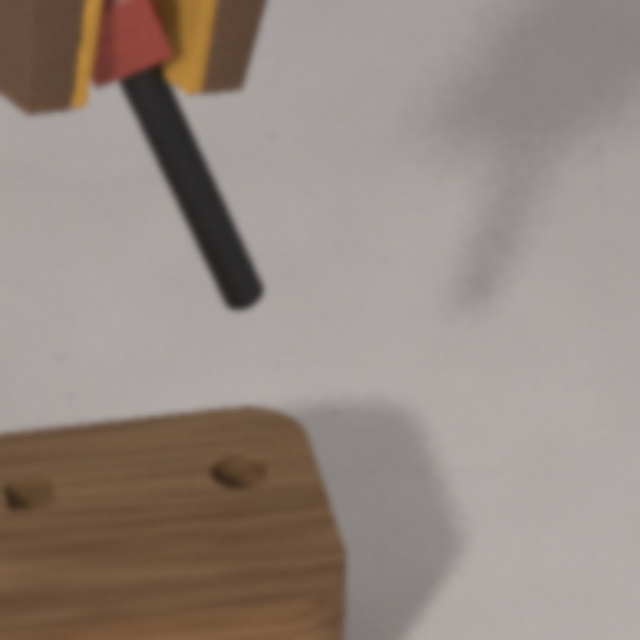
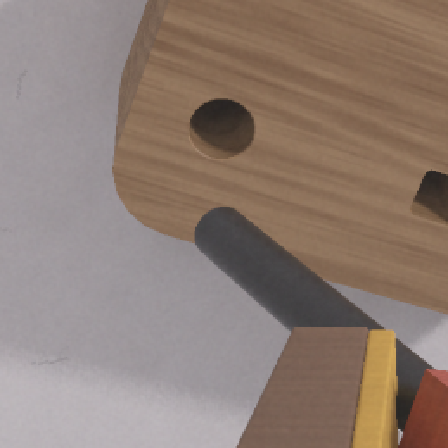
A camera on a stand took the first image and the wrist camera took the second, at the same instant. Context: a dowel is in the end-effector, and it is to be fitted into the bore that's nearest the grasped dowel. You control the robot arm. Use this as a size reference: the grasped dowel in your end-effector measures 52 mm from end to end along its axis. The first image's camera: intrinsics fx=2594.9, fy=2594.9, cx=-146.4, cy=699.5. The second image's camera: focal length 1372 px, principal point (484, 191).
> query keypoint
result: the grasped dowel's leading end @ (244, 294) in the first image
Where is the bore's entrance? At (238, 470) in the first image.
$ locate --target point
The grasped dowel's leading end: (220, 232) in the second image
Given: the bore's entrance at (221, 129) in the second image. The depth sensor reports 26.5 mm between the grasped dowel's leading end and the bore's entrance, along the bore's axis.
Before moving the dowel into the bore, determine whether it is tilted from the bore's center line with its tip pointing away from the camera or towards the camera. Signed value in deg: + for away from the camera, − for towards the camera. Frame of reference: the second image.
1

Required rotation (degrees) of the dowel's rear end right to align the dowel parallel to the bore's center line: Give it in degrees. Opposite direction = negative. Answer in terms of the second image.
-22

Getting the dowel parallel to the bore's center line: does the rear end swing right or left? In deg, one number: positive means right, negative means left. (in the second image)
-22
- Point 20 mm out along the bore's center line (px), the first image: (237, 343)
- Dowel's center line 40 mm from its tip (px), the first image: (134, 61)
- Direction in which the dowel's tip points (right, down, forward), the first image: [0.42, 0.56, 0.72]
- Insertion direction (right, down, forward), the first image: [0.10, 0.75, 0.65]
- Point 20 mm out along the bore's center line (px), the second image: (229, 200)
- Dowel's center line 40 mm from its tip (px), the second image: (439, 417)
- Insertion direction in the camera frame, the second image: [-0.21, -0.40, 0.89]
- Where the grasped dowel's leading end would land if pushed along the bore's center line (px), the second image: (211, 133)
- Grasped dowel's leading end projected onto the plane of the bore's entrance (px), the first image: (244, 466)

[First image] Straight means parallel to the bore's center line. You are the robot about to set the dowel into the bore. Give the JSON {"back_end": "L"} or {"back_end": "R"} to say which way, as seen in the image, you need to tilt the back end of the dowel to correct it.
{"back_end": "R"}

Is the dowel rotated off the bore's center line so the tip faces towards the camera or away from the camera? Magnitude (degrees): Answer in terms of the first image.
Away, 13°

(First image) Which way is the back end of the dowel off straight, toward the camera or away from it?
Toward the camera, by 13°.
